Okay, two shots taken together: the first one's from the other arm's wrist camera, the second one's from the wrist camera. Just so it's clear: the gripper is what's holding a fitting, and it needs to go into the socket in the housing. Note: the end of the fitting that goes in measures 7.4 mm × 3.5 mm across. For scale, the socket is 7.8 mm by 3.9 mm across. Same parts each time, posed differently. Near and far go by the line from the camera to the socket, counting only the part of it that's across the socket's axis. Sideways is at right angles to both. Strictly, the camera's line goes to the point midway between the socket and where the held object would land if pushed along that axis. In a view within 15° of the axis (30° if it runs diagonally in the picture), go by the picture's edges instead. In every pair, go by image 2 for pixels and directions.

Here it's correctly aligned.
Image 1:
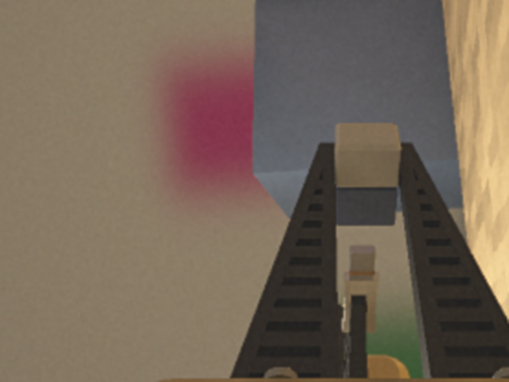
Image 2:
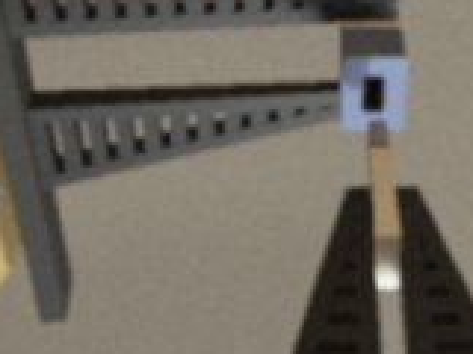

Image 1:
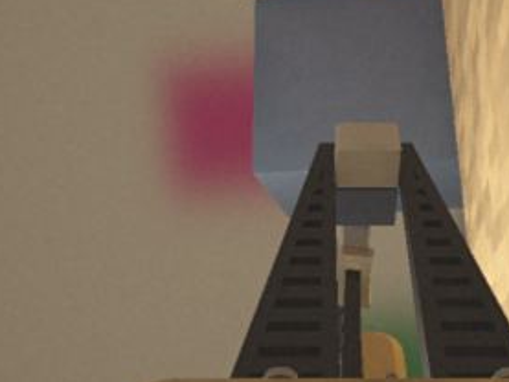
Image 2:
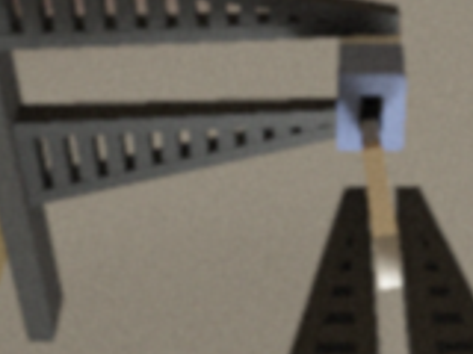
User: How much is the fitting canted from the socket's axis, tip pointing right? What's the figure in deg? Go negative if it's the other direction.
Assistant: -4
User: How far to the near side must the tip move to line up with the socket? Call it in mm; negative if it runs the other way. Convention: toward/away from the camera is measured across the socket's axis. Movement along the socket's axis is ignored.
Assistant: 2
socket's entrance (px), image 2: (370, 114)
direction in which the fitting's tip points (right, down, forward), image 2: [-0.05, -0.60, 0.80]

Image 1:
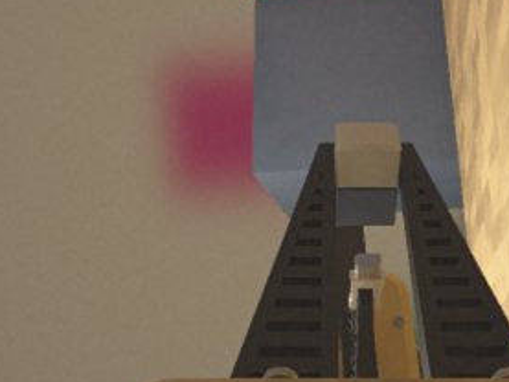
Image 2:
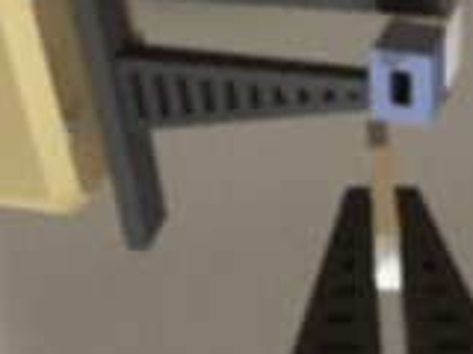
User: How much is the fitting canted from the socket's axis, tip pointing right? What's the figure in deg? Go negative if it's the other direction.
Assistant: -18
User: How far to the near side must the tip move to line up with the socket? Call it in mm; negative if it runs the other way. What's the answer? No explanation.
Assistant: -2
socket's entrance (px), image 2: (400, 89)
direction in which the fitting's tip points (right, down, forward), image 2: [-0.01, -0.60, 0.80]

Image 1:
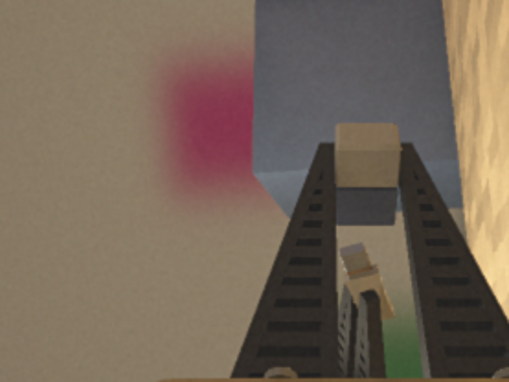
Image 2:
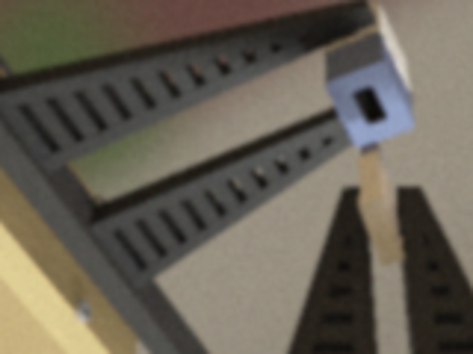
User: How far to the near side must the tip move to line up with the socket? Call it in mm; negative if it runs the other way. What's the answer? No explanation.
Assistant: 3
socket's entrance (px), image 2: (370, 106)
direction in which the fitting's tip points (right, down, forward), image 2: [0.01, -0.34, 0.94]

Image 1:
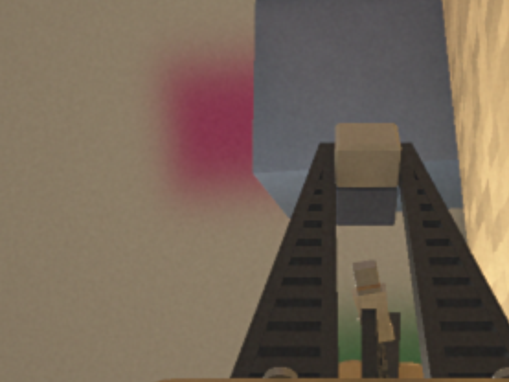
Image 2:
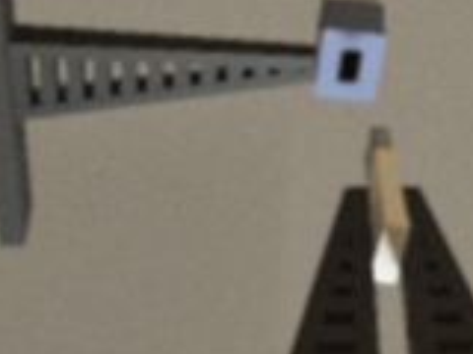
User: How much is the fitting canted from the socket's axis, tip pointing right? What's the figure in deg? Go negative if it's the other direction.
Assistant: -2
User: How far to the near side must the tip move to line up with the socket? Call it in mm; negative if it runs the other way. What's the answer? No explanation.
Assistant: 0
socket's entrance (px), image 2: (349, 66)
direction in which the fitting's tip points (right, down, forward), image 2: [-0.02, -0.53, 0.85]

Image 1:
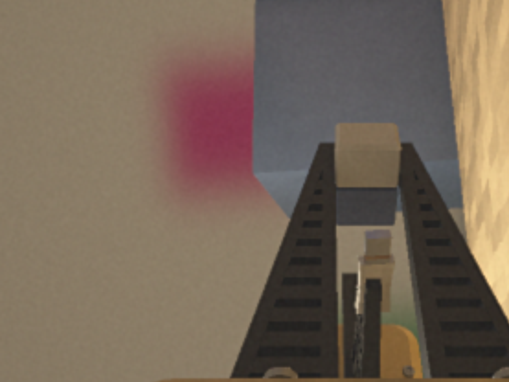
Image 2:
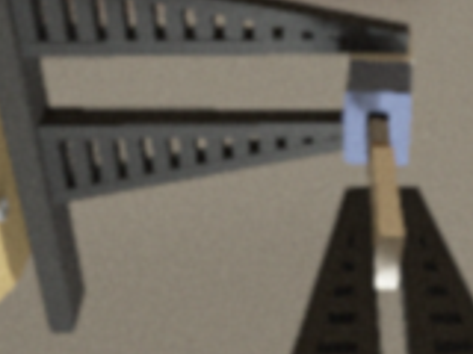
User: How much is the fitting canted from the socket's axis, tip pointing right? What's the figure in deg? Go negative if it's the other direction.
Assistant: -5
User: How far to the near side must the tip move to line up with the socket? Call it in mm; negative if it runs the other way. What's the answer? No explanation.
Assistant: -4
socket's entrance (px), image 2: (376, 129)
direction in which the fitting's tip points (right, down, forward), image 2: [-0.01, -0.60, 0.80]
